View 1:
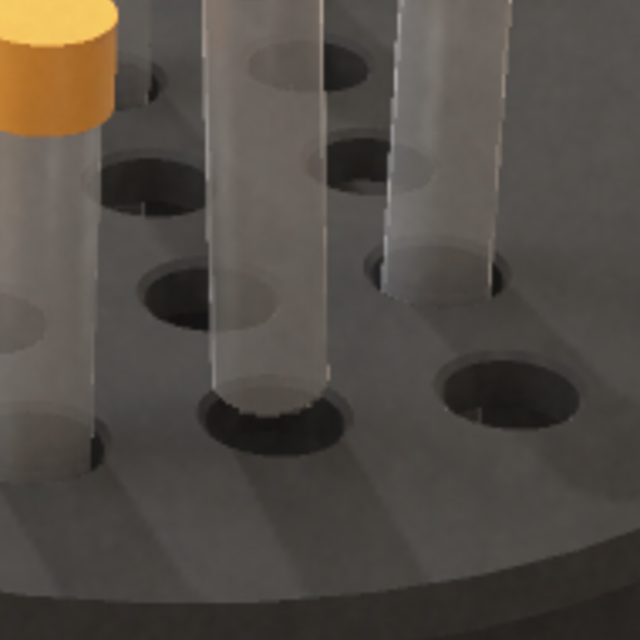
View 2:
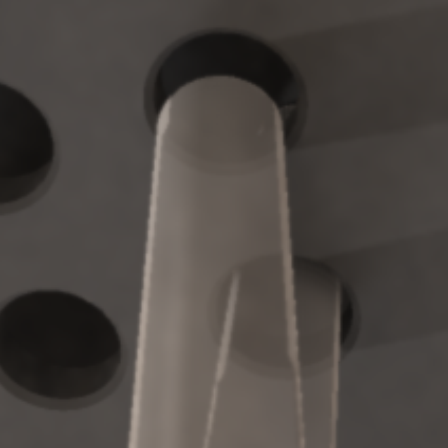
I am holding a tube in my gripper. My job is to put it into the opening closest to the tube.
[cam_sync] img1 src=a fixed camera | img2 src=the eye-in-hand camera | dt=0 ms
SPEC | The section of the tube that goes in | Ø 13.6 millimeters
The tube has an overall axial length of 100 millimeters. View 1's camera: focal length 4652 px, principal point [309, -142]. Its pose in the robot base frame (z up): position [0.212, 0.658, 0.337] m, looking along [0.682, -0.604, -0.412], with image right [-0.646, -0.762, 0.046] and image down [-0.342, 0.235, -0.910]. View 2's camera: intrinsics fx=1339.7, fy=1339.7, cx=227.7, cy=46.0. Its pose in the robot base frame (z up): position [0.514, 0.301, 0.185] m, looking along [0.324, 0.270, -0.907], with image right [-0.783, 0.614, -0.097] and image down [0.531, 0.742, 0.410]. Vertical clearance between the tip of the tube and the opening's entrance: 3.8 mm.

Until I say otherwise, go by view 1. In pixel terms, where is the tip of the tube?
[269, 386]

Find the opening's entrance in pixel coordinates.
[275, 414]

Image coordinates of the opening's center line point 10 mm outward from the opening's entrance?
[279, 341]

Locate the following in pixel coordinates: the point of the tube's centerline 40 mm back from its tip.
[264, 99]

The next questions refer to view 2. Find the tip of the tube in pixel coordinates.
[220, 125]

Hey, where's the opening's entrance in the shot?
[225, 103]

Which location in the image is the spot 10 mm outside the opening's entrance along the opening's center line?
[215, 146]

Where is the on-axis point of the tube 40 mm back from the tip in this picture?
[217, 376]

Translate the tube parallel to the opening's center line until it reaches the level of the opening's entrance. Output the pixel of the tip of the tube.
[223, 110]

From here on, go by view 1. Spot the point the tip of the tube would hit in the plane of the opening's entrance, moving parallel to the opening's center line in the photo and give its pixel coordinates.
[268, 413]

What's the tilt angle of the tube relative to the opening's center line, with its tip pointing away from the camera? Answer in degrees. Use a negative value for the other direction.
+5.8

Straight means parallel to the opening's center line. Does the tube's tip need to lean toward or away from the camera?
It needs to lean toward the camera.

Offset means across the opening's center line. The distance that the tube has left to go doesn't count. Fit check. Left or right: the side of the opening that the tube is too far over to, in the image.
Left

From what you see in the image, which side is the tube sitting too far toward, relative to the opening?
The left

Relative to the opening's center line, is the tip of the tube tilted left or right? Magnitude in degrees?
Right, 3.2°

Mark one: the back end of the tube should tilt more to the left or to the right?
right

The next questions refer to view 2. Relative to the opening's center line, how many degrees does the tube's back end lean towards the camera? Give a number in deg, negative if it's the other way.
-2.4

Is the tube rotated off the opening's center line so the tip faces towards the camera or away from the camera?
Towards
